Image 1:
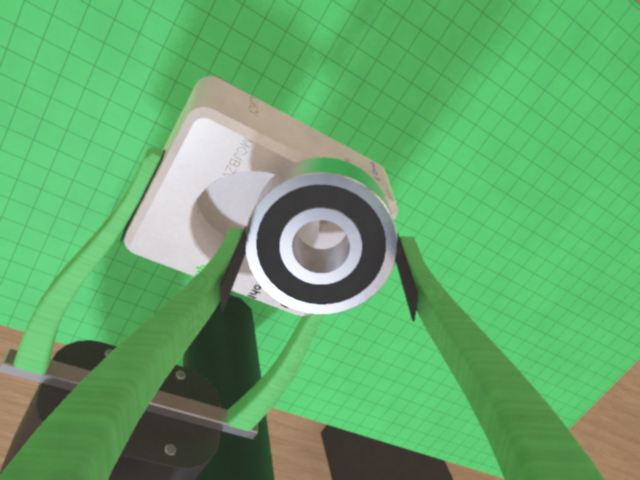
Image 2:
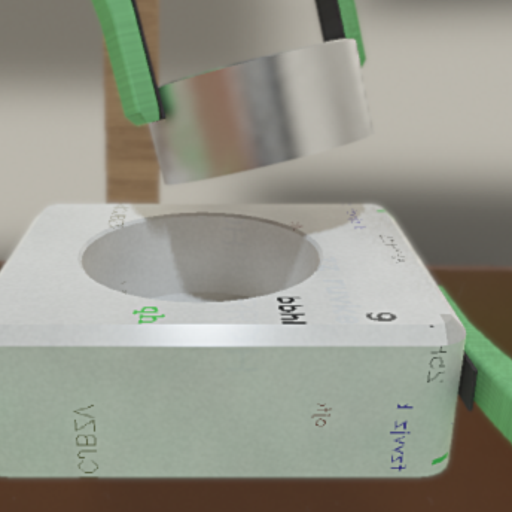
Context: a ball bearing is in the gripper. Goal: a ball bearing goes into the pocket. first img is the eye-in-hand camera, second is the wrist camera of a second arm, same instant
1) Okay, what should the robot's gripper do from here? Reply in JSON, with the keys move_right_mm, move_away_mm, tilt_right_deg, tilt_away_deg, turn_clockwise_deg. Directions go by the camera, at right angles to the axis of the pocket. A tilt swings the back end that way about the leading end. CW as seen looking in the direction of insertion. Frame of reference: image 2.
{"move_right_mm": -11.9, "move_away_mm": -18.7, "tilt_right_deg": 14, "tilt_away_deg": -11, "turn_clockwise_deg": 0}
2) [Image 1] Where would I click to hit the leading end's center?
(321, 224)
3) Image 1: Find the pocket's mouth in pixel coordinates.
(255, 227)
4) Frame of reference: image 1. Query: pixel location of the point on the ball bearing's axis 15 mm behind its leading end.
(320, 244)
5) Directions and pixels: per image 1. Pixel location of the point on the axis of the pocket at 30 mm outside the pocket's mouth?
(253, 293)
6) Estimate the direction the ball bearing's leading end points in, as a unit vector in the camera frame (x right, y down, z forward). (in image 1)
[0.04, -0.36, 0.93]
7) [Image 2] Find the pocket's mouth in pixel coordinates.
(200, 251)
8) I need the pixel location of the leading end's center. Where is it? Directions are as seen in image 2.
(267, 158)
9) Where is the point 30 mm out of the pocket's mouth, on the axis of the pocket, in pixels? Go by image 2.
(199, 76)
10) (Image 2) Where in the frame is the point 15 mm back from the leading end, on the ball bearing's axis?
(249, 79)
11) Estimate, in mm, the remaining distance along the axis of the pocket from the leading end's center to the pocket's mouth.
12 mm
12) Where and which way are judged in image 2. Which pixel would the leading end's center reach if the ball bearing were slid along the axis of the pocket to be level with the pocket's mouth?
(265, 217)
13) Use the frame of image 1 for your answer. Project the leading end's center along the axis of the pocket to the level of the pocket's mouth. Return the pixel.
(318, 202)
